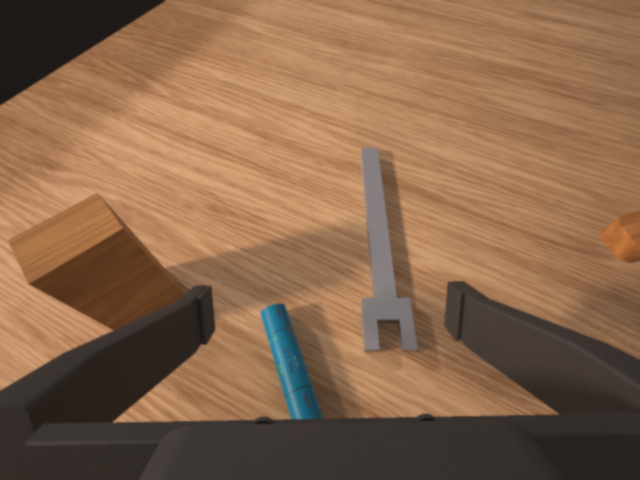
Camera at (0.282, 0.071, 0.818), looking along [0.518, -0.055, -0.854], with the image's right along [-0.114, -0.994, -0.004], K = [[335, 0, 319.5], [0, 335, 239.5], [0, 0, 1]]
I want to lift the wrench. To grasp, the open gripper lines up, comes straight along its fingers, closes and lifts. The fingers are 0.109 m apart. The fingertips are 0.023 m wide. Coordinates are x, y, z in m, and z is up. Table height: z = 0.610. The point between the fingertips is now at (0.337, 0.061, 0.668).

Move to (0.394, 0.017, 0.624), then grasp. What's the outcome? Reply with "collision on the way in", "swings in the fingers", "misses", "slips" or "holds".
holds
